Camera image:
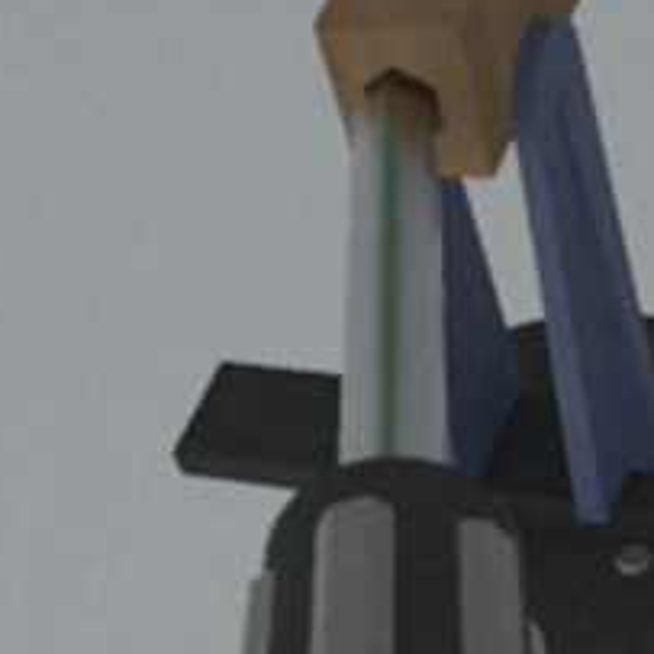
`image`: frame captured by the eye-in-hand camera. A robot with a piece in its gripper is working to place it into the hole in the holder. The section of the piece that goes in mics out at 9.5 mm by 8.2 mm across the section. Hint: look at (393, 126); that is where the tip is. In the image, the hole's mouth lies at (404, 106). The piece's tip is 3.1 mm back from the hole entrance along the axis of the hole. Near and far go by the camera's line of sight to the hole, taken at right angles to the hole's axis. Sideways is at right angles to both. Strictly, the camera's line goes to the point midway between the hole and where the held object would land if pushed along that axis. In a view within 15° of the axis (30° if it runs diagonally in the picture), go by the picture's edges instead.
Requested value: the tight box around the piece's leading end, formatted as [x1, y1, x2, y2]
[359, 90, 427, 161]
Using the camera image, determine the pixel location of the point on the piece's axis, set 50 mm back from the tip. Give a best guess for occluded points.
(393, 367)
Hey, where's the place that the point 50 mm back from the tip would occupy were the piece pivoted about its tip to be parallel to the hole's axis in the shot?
(214, 475)
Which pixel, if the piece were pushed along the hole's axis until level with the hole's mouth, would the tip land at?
(403, 106)
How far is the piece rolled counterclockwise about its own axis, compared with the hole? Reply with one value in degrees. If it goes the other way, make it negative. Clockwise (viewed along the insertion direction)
-2.2
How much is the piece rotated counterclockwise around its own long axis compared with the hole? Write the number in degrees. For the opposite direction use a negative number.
-2.2
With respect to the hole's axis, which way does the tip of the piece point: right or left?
Left
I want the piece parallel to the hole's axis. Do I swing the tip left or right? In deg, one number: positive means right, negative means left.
11.6
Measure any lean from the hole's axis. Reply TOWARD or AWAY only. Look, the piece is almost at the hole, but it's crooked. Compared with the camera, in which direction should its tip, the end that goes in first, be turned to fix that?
TOWARD
